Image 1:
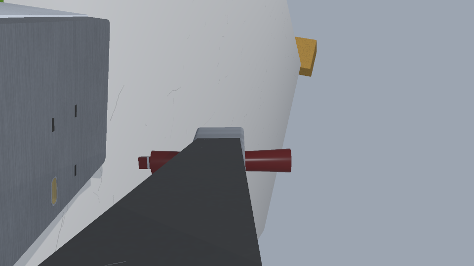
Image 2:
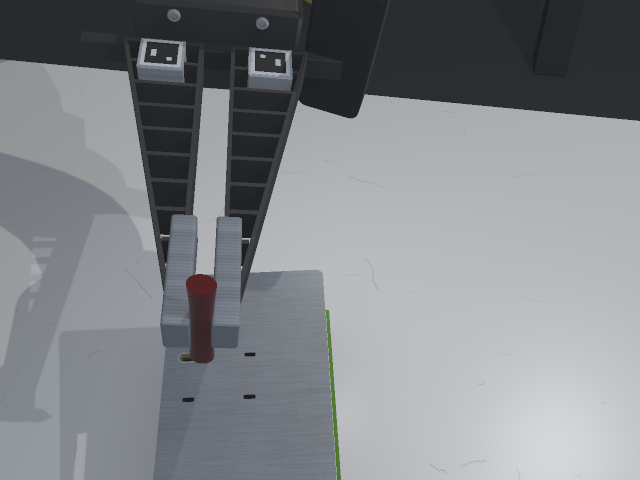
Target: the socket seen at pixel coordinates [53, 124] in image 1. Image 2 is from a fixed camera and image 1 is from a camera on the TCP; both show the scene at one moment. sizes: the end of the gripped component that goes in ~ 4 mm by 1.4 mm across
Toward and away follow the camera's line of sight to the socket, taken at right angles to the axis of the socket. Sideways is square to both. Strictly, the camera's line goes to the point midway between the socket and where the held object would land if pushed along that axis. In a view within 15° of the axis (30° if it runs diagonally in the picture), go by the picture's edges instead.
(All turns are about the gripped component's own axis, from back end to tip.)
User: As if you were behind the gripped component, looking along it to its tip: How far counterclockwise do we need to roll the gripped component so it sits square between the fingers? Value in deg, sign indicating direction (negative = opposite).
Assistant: 9
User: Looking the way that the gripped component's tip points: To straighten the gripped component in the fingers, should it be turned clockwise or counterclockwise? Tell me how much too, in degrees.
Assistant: 9° counterclockwise
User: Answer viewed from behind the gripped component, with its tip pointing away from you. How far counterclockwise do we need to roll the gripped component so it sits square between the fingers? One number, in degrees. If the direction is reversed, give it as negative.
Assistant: 9
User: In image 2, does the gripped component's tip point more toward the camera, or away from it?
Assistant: Away
